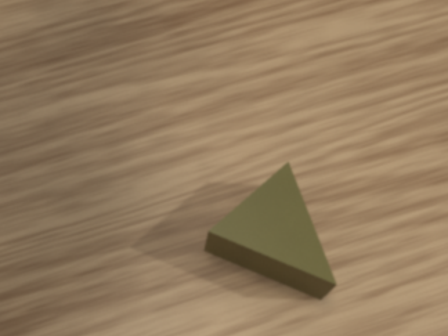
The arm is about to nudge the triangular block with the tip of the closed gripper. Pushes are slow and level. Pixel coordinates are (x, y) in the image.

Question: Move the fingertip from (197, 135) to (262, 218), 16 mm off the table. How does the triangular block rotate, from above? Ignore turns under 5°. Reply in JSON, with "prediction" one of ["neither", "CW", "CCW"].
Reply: {"prediction": "neither"}

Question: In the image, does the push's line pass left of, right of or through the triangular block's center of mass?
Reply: Through it

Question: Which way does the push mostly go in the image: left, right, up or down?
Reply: down
